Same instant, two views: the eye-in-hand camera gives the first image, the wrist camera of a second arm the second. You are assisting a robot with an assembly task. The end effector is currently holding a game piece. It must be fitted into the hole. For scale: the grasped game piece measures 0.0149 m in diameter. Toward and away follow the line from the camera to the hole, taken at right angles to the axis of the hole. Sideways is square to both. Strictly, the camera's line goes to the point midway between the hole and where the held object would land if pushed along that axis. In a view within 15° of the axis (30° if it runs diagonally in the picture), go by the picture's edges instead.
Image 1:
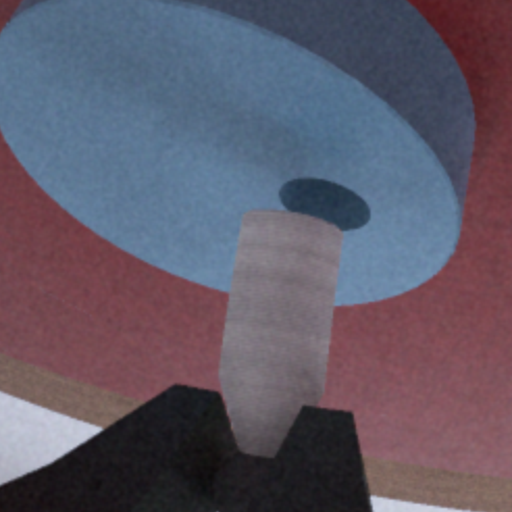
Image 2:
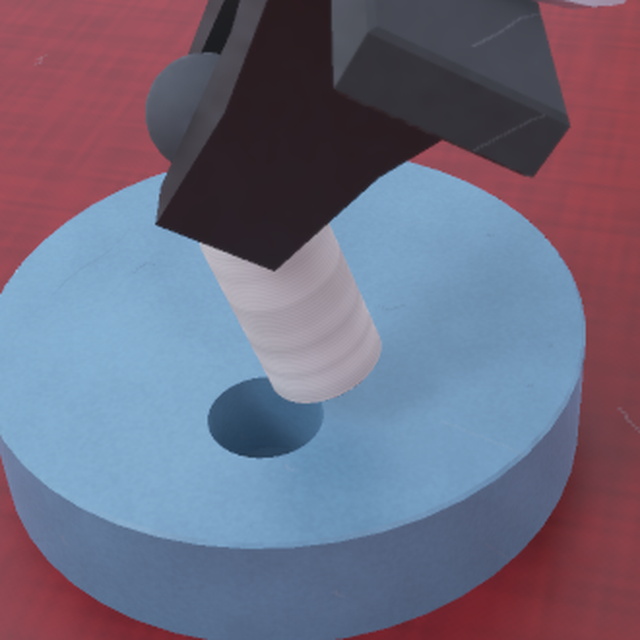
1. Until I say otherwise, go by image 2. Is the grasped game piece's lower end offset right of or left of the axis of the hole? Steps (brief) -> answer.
Leading end at x=326, y=362, hole at x=265, y=416
Gap along the axis ≈ 8.6 mm
Pushed straight in, it lands at x=330, y=411
Its miss has a component of 64.5 px right
Scale that way ≈ 7.68 px/mm
Offset = 64.5 / 7.68 = 8.4 mm
Answer: Right

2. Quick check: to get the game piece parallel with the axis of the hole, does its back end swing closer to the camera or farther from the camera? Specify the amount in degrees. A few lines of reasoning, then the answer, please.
If it were straight, the game piece would be seen about 48° from end-on
It's seen about 51° from end-on
Its back end leans 51 - 48 = 3° farther from the camera, so its leading end points closer to the camera
Answer: Closer, 3 degrees

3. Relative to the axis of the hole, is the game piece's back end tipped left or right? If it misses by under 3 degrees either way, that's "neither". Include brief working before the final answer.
Leading end at x=326, y=362
30 mm back along its center line: x=237, y=178
If it were straight, that would be at x=314, y=167
The difference has a component of 77.5 px left
At about 8.79 px/mm, that's 77.5 / 8.79 = 8.8 mm
Its back end leans asin(8.8 / 30) = 17° that way, so its leading end points right
Answer: Left
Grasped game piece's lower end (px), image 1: x=293, y=222
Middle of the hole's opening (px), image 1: x=324, y=205
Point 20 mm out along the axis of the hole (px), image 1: x=295, y=319
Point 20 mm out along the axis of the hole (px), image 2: x=253, y=298
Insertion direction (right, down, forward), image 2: [0.02, 0.78, 0.63]
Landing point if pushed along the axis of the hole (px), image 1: x=307, y=174

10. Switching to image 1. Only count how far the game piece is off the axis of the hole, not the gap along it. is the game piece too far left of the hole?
yes

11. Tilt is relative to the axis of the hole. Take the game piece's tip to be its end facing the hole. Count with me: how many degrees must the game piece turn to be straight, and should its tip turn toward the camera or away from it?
16 degrees, away from the camera.

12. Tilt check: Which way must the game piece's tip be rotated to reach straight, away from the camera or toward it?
The tip must be rotated 16° away from the camera.
